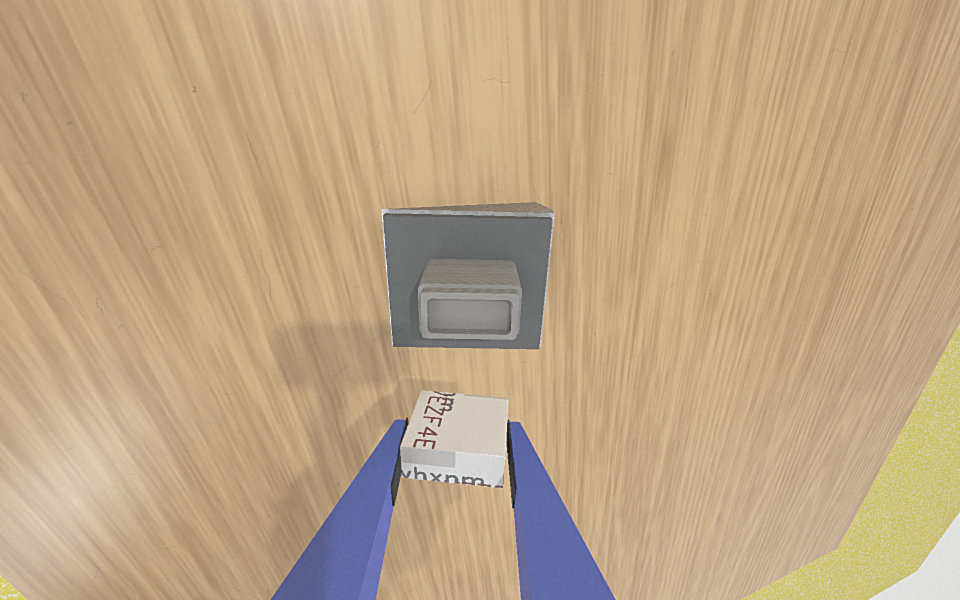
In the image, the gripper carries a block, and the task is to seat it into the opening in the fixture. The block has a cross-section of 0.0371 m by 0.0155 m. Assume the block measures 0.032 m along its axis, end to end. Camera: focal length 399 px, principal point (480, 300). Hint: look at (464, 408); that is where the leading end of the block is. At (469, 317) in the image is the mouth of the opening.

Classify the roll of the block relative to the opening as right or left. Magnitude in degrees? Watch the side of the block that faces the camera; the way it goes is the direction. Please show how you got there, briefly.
Across its leading end, its midline runs from (421, 404) to (507, 412)
Matched to the opening, that would run from (421, 404) to (507, 412)
So it's rolled about 0°
=> 0°
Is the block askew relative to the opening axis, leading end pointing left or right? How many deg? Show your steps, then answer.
Leading end at (464, 408)
30 mm back along its center line: (452, 464)
If it were straight, that would be at (461, 464)
The difference has a component of 8.9 px left
At about 2.79 px/mm, that's 8.9 / 2.79 = 3.2 mm
Its back end leans asin(3.2 / 30) = 6° that way, so its leading end points right
=> right, 6°
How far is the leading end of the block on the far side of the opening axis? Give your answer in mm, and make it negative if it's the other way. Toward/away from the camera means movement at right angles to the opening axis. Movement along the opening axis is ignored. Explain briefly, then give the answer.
Leading end at (464, 408), opening at (469, 317)
Gap along the axis ≈ 35.0 mm
Pushed straight in, it lands at (466, 362)
Its miss has a component of 45.1 px farther from the camera
Scale that way ≈ 1.75 px/mm
Offset = 45.1 / 1.75 = 25.8 mm
=> 25.8
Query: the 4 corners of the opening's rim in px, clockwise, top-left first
(426, 298), (512, 300), (510, 334), (427, 333)
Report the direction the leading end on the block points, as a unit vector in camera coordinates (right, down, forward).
[0.10, -0.42, 0.90]
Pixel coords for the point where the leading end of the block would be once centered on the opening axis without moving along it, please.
(468, 357)
